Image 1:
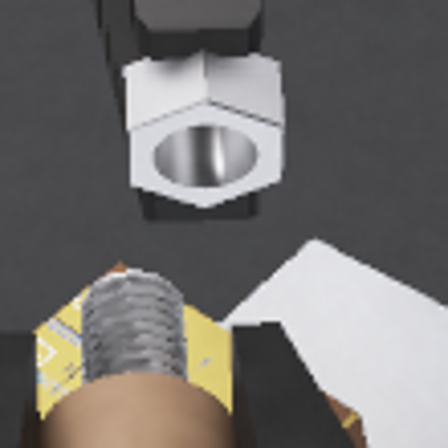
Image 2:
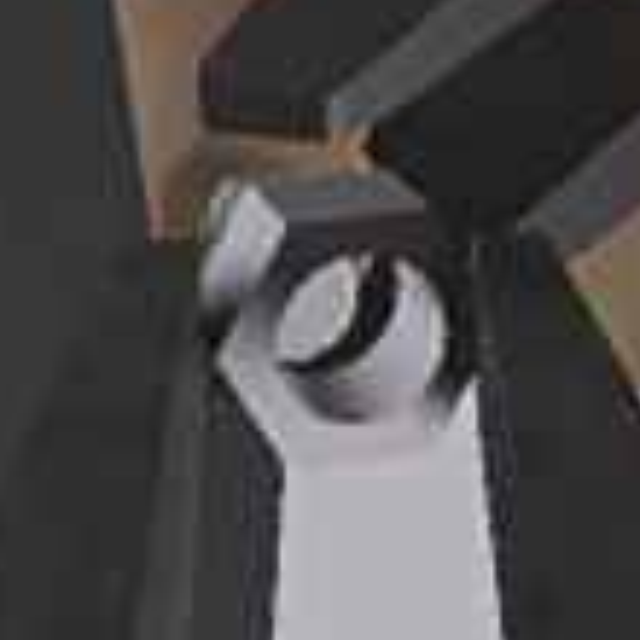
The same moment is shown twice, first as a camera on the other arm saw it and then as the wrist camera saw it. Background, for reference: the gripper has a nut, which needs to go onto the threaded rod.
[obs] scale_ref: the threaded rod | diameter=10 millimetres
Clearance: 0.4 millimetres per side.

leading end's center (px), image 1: (205, 157)
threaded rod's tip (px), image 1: (132, 304)
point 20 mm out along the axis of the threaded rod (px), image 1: (126, 161)
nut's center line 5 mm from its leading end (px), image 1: (203, 118)
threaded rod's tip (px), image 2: (288, 298)
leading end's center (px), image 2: (320, 293)
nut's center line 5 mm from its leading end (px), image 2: (343, 320)
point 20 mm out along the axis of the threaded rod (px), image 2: (320, 412)
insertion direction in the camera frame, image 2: [-0.10, -0.15, 0.98]
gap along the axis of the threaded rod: 20.0 mm
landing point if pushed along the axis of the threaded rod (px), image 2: (288, 190)
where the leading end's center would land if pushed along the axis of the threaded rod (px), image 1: (217, 300)

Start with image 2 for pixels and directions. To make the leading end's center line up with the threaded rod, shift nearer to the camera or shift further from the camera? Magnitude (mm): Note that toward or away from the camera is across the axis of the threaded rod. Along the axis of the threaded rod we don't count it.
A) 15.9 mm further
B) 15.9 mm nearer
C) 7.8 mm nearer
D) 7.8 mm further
D

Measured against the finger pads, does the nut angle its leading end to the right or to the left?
left
